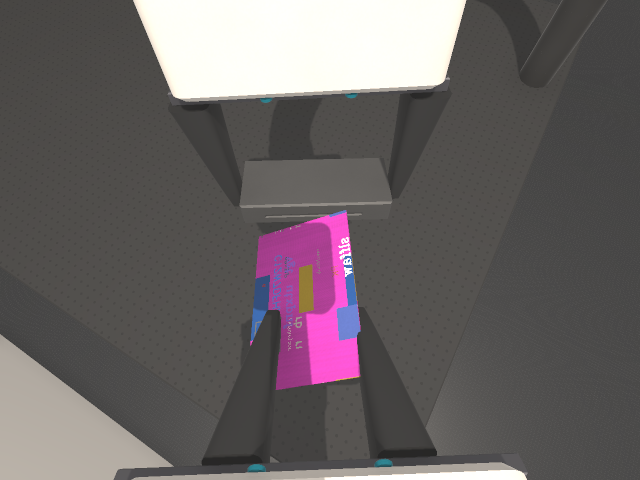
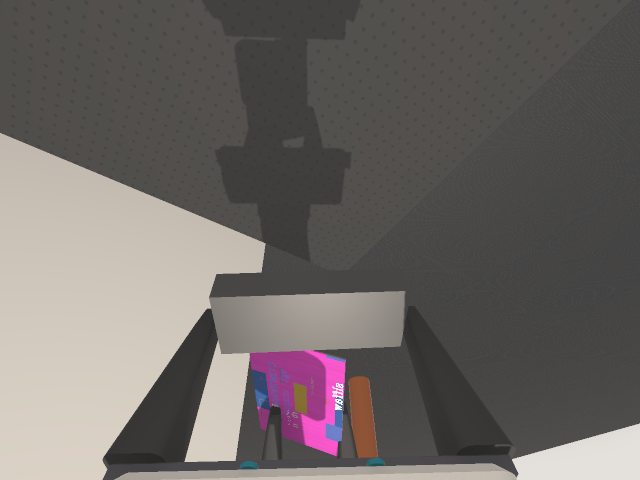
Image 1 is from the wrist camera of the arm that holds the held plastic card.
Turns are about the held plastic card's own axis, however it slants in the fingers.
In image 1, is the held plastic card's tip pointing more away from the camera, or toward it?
Away
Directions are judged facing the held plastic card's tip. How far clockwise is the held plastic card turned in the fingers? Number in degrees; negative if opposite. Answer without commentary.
+22.9
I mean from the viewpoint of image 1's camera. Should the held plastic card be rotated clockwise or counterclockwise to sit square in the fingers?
Clockwise
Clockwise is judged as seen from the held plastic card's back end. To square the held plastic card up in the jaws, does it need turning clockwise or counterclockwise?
Clockwise
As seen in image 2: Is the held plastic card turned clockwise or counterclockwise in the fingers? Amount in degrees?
Clockwise, 22.9°
